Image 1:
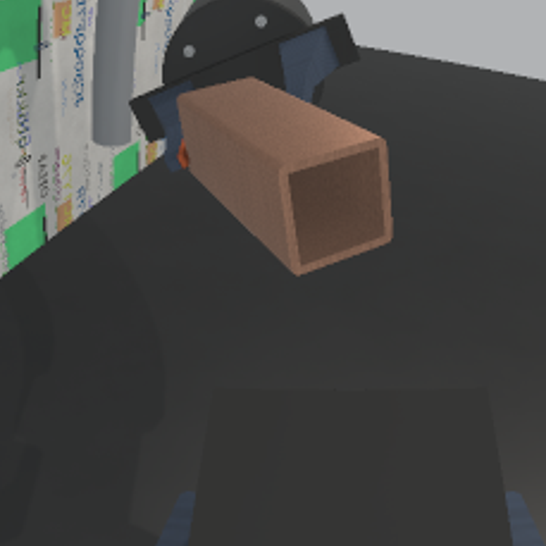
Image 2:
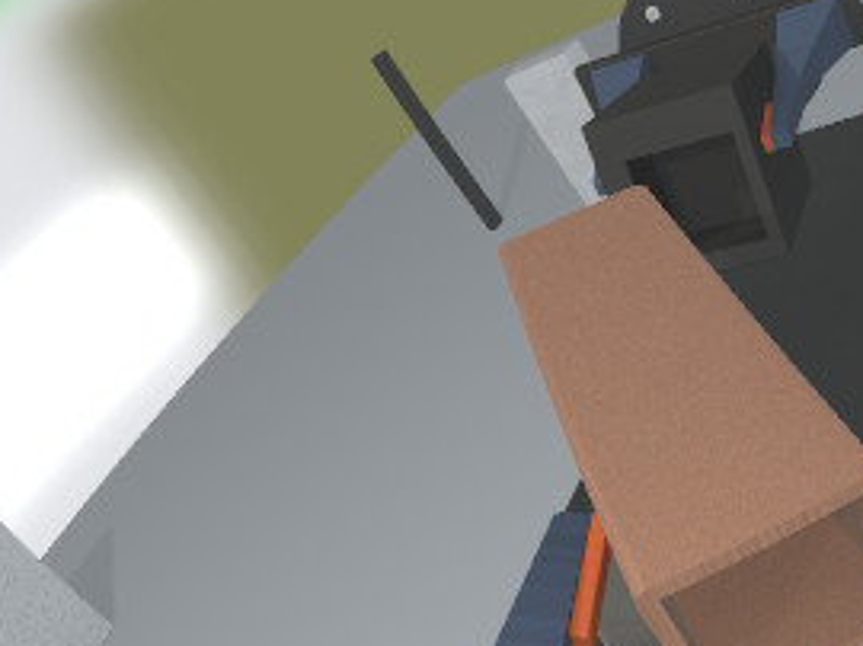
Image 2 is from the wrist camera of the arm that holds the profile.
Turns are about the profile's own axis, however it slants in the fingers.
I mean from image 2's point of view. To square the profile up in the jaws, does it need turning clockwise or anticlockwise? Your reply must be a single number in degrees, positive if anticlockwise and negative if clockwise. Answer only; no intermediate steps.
-17
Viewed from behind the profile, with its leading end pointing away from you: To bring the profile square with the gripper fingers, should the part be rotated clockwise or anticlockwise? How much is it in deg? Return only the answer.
Clockwise, 17 degrees
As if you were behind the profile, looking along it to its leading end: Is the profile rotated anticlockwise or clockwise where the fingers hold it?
Anticlockwise
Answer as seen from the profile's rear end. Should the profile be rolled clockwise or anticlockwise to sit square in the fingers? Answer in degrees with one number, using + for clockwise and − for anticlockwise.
+17
